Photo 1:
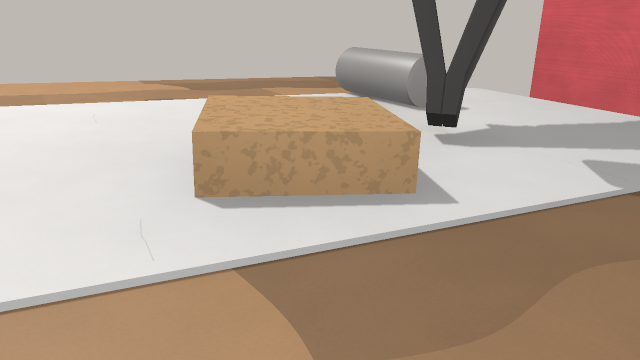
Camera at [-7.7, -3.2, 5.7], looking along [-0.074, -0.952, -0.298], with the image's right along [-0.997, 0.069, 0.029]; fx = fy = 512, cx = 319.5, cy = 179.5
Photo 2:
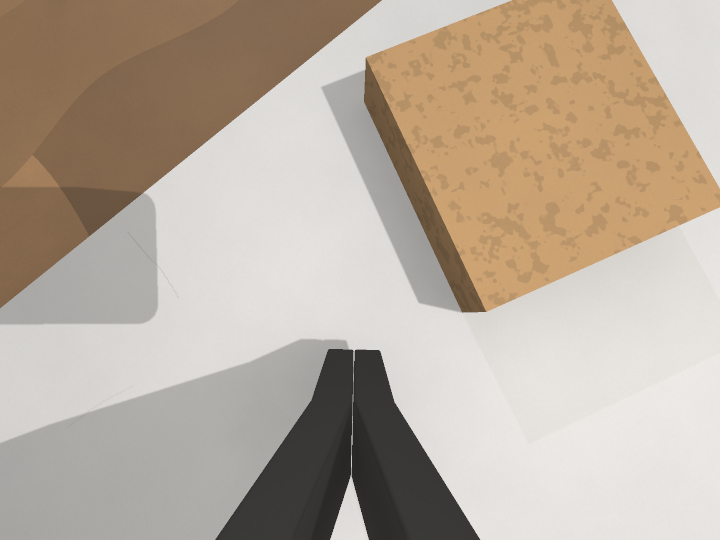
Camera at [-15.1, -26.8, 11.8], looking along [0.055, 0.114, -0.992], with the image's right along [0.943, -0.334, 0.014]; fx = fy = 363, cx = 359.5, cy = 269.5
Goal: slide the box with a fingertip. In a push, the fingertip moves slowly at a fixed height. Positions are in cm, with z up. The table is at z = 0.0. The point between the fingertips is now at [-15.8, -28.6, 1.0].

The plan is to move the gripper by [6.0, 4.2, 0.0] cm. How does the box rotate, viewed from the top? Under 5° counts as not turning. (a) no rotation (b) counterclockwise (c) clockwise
a

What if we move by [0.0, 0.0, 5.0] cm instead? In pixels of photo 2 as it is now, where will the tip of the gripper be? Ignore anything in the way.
[351, 447]

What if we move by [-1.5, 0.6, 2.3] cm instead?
[281, 402]

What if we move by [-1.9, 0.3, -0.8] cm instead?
[291, 393]

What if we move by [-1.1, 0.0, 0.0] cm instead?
[319, 397]
